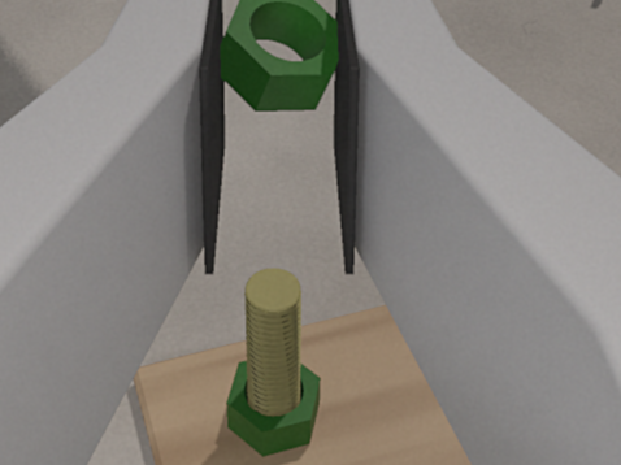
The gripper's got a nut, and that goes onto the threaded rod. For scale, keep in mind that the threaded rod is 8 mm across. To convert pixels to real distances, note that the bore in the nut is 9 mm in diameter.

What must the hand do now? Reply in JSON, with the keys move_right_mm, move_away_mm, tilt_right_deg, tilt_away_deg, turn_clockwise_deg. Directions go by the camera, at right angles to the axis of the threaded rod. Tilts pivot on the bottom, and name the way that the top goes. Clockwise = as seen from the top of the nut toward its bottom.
{"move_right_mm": 0.0, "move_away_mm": 0.0, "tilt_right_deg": -16, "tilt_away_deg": 8, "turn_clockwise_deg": 0}
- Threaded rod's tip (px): (273, 288)
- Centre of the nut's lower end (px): (271, 69)
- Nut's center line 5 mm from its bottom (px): (283, 41)
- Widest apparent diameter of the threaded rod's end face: 56 px
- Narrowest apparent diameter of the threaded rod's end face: 43 px
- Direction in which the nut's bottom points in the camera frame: [-0.28, 0.64, 0.71]
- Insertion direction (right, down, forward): [0.00, 0.76, 0.64]
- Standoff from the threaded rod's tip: 40 mm
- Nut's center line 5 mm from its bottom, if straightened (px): (271, 35)
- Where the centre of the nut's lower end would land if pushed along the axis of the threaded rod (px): (273, 288)
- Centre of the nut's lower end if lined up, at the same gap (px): (271, 69)
